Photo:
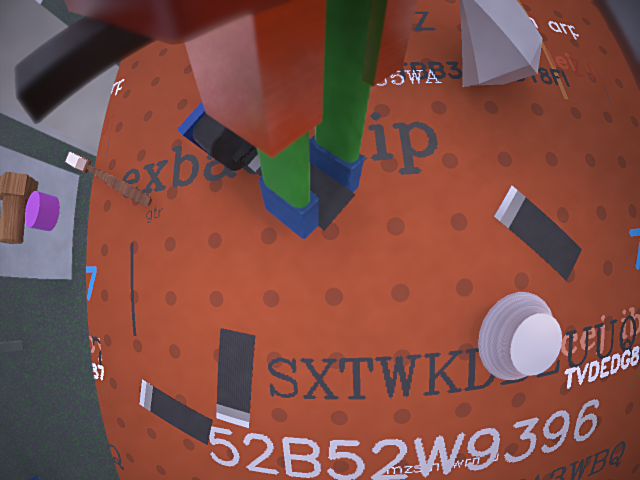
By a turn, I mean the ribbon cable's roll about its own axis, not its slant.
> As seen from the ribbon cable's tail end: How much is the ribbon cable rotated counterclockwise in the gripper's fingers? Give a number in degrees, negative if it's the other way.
22

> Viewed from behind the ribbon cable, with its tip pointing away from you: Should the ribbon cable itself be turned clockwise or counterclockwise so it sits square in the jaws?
clockwise
